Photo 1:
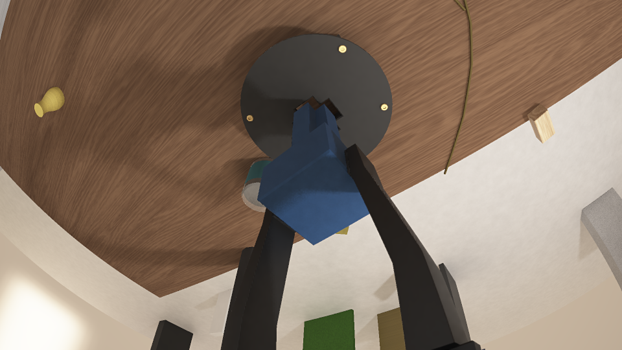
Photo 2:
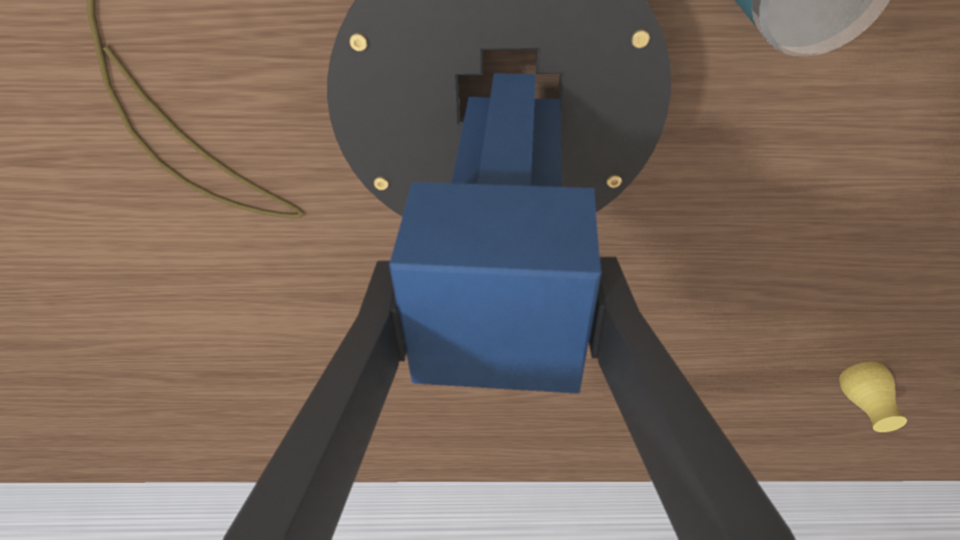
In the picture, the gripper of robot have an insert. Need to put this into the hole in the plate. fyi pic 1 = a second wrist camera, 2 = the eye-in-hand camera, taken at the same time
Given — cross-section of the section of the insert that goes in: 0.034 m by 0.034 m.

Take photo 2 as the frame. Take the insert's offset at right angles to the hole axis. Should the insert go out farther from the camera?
No
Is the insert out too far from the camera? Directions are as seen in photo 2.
Yes
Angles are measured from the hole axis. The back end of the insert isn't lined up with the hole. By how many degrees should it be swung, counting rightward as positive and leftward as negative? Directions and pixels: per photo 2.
+5°
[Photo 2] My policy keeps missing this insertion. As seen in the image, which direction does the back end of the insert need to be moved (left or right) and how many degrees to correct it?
Right, 5 degrees
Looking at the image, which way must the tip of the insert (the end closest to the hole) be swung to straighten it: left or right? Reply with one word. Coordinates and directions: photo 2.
left
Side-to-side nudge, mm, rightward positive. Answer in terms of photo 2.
-1.4 mm
